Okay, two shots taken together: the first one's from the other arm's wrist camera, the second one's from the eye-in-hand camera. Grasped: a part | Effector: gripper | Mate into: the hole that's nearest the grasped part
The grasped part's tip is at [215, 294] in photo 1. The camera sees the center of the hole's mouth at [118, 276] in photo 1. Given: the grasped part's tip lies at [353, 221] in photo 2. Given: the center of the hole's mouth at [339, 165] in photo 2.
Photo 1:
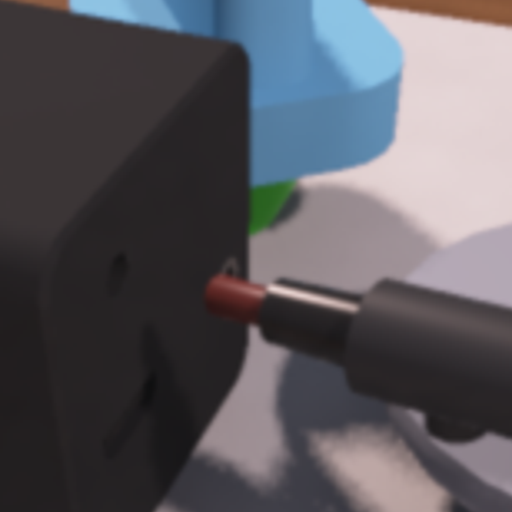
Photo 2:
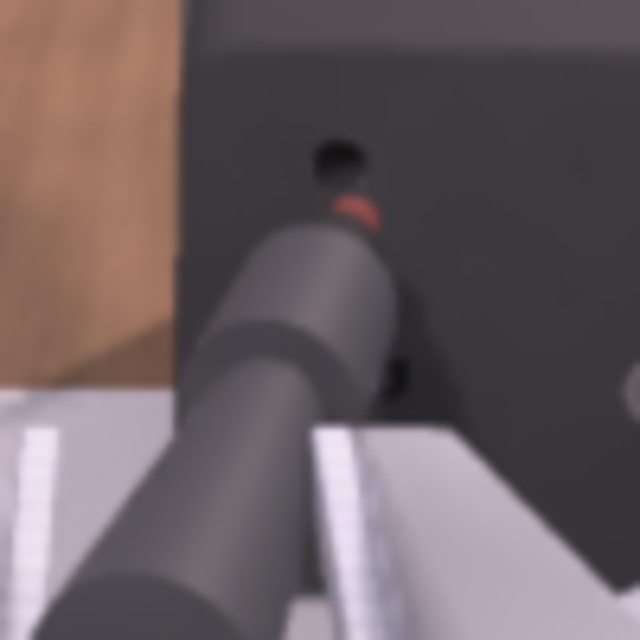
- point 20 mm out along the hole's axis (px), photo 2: [347, 270]
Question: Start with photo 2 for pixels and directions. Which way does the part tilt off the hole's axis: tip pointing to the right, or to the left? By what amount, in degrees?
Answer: 10° right
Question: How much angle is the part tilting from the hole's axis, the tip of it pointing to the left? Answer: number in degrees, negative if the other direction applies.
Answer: -10
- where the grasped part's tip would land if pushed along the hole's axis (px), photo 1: [121, 270]
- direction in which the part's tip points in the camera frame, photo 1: [-0.82, -0.30, 0.48]
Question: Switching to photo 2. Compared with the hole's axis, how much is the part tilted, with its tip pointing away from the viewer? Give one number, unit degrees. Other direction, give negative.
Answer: 9
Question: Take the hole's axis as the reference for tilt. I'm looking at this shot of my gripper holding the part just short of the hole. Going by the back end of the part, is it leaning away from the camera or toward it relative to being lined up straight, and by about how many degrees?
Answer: Toward the camera, 9°
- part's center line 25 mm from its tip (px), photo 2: [304, 330]
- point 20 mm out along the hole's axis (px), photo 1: [280, 317]
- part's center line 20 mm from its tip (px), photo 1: [373, 336]
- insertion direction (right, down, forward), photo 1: [-0.92, -0.28, 0.27]
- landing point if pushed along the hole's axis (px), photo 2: [347, 163]
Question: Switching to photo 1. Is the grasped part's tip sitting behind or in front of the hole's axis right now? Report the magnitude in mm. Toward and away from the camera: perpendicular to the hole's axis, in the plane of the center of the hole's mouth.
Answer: 0.4 mm behind
